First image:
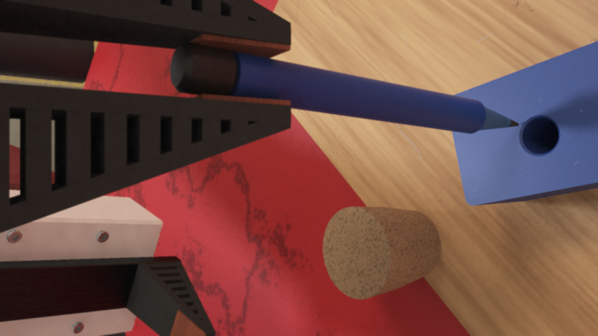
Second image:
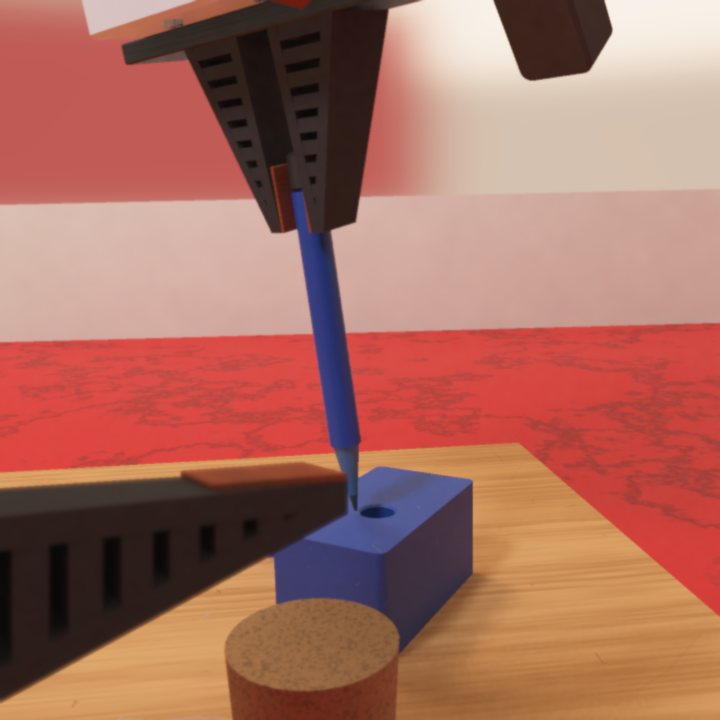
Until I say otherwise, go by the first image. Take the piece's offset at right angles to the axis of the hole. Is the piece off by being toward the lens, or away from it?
Away from the lens, 6 mm.
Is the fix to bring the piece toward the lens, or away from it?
Toward the lens, 6 mm.
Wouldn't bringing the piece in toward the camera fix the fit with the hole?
Yes
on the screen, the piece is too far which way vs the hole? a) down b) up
b
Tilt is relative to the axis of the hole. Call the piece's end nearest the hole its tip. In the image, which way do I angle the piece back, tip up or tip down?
Tip up
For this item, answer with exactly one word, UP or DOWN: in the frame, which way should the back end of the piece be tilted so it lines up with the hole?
DOWN
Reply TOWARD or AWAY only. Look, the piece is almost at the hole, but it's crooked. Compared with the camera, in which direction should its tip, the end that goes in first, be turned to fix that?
AWAY
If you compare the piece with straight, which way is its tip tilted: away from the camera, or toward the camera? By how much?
Toward the camera, 7 degrees
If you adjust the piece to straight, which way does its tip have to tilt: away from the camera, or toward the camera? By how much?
Away from the camera, 7 degrees
